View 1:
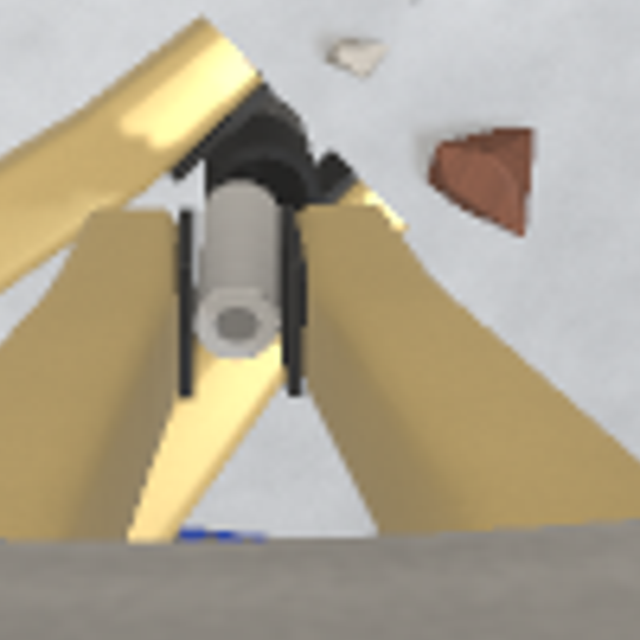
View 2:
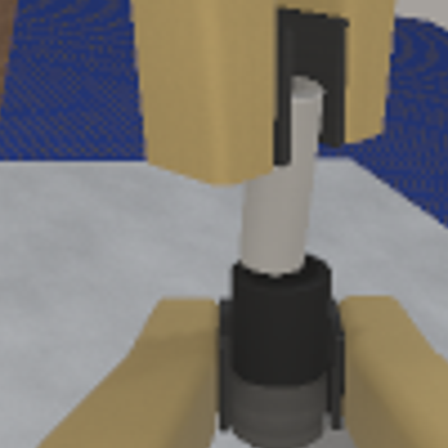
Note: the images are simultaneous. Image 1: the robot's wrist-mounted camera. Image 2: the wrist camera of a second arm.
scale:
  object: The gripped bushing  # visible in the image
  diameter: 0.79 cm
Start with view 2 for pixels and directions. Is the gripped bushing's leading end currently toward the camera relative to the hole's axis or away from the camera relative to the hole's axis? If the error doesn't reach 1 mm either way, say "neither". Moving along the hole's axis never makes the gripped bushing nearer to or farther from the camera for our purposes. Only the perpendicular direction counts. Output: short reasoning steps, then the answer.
View 2: leading end at [271, 256], hole at [280, 268]
View 1: leading end at [240, 215], hole at [263, 201]
Let g be the gap along the axis, d the offset away from view 2's camera, and s the offset to the right in view 2
s ≈ -1.1 mm
In view 2 it looks 1.4 mm out along the axis: 0.91 g + 0.42 d = 1.4
In view 1 it looks -2.6 mm across the axis (right is positive): 0.83 d + 0.55 s = -2.6
Solving: g = 2.6 mm, d = -2.4 mm
So: Toward
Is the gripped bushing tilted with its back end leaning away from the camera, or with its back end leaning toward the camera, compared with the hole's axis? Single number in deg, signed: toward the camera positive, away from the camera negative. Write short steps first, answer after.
Leading end at [271, 256]
10 mm back along its center line: [278, 183]
If it were straight, that would be at [271, 178]
The difference has a component of 3.7 px toward the camera
At about 2.88 px/mm, that's 3.7 / 2.88 = 1.3 mm
Its back end leans asin(1.3 / 10) = 7° that way, so its leading end points away from the camera
So: +7
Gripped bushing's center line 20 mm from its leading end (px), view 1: [237, 313]
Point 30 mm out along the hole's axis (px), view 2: [282, 27]
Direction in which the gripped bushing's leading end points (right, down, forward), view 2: [-0.06, 0.89, 0.45]
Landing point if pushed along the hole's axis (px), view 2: [271, 276]
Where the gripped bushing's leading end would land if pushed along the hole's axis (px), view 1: [239, 208]
